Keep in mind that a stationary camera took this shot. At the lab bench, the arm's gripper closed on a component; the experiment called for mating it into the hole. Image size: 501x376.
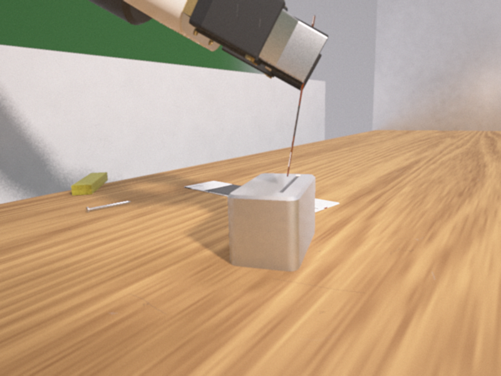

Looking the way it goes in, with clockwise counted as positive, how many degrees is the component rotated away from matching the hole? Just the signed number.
-9

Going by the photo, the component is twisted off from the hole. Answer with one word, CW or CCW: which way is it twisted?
CCW

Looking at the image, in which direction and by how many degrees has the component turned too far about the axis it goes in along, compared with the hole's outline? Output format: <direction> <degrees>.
counterclockwise 9

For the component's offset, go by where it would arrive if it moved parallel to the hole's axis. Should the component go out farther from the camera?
No

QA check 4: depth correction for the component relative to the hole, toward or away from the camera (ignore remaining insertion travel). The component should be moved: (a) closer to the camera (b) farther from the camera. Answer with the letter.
a

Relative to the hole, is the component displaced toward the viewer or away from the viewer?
Away from the viewer

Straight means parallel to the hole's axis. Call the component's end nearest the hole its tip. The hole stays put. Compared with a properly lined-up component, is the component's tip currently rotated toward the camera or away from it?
The tip is rotated 13° away from the camera.

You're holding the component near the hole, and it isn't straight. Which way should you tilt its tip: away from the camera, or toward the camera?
toward

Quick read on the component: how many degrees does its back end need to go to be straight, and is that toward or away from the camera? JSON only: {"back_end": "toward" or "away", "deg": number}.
{"back_end": "away", "deg": 13}

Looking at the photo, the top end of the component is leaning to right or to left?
right

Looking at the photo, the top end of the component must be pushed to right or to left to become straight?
left
